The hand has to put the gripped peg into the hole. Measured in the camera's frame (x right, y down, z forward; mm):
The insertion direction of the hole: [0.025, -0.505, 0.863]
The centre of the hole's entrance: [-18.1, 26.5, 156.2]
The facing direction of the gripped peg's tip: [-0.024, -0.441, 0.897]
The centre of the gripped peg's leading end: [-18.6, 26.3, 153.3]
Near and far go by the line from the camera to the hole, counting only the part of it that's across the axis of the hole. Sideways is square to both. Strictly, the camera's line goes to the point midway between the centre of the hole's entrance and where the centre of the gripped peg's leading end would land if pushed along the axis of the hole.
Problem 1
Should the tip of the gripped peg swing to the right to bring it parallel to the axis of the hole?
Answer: yes

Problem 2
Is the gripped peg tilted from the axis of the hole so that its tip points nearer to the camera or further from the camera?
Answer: further

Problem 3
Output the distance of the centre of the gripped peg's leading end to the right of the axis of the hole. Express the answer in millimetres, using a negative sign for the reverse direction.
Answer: -0.8

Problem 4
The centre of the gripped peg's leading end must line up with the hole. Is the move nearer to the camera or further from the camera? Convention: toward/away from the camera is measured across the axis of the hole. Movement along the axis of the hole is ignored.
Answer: further
